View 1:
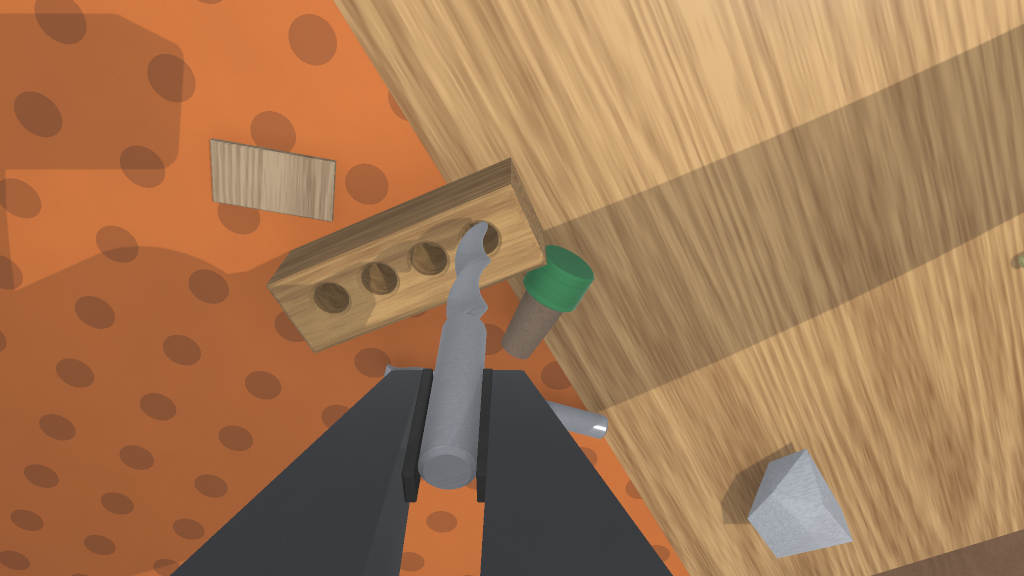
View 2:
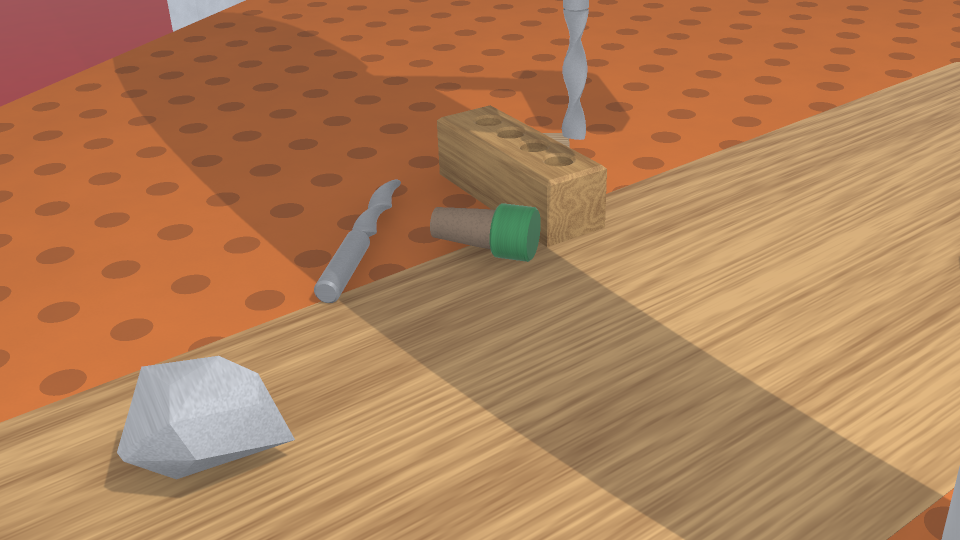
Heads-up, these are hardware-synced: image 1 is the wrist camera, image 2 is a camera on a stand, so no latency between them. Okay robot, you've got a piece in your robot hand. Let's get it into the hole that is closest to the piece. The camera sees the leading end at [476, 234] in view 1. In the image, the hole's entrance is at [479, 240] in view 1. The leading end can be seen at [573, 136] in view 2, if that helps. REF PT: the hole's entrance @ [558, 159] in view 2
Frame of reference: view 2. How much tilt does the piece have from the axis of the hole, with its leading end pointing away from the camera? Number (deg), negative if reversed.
0
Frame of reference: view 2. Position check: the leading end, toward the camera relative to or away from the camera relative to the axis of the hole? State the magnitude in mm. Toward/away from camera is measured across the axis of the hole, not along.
Away, 2.1 mm
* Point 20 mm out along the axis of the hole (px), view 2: [559, 117]
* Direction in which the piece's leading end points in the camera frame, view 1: [0.00, -0.49, 0.87]
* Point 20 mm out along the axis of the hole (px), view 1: [477, 266]
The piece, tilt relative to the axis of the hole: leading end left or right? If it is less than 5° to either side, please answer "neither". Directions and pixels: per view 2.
neither
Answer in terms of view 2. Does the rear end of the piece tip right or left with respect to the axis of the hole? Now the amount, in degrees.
0°
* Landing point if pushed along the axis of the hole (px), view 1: [477, 222]
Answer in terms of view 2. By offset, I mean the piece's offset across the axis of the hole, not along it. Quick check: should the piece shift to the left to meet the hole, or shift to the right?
It should shift to the left.
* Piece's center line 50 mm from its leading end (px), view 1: [466, 314]
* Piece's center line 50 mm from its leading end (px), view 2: [575, 26]
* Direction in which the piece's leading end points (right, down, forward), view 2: [0.03, 0.87, 0.50]
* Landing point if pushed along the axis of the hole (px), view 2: [573, 157]
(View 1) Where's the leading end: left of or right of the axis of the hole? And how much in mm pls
Left, 1.5 mm
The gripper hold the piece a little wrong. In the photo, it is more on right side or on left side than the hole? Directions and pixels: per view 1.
Left side
